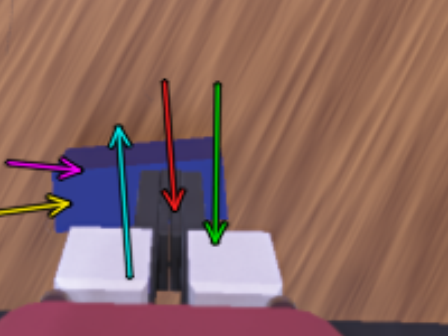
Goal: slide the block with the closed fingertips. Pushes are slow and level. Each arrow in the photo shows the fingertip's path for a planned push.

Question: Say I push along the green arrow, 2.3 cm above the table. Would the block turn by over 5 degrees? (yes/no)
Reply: yes
